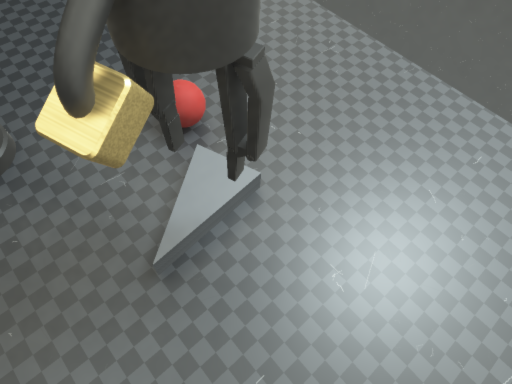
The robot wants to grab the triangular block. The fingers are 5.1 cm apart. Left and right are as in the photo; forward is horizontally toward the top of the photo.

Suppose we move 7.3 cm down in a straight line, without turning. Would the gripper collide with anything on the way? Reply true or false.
true
